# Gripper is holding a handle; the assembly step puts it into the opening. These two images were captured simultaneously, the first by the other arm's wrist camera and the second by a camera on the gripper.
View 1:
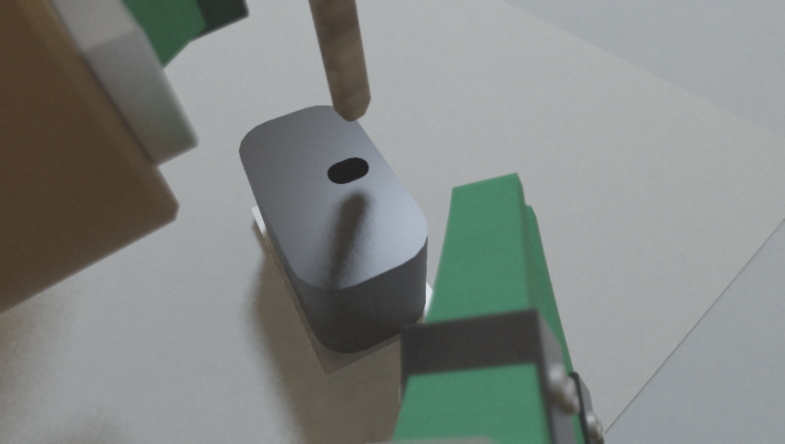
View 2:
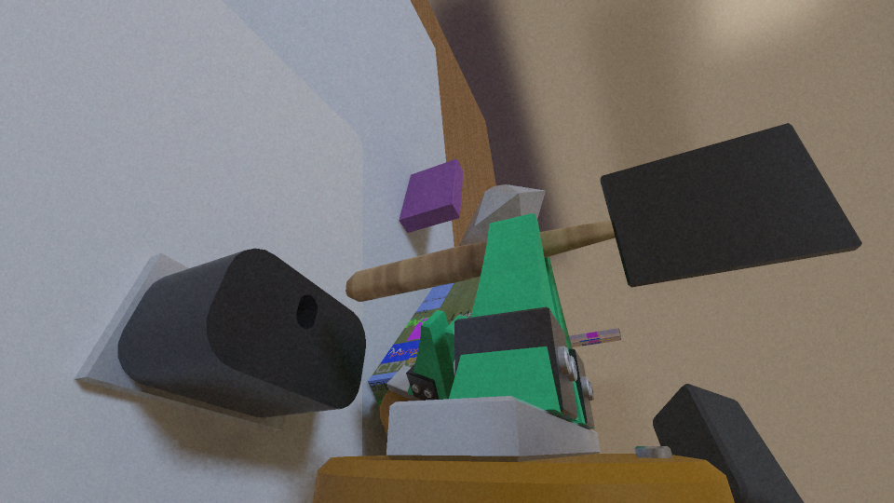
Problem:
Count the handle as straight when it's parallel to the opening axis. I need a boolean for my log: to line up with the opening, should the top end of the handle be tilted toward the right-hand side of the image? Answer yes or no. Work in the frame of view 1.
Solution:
yes

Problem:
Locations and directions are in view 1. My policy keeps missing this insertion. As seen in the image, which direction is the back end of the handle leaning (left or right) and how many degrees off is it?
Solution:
Left, 3.5 degrees

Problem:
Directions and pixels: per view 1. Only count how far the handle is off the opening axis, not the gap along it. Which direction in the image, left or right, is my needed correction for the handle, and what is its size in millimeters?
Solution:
Left, 3.8 mm

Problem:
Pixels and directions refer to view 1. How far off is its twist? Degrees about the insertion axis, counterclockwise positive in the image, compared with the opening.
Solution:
+11.7

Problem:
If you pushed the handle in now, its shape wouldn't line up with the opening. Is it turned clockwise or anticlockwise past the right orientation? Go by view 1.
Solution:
It's turned anticlockwise past it.

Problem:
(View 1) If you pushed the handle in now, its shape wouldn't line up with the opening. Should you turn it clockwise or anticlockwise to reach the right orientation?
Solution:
Turn it clockwise.

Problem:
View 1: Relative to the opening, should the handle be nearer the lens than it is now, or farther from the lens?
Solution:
Nearer

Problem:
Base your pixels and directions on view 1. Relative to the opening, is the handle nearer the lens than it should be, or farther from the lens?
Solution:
Farther

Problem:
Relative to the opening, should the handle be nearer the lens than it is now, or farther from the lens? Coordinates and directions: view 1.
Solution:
Nearer

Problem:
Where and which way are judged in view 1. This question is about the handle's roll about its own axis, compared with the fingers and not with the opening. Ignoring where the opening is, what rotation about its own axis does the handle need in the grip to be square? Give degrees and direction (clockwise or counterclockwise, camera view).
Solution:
3.7° clockwise

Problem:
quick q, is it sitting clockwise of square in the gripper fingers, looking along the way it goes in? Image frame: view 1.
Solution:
no
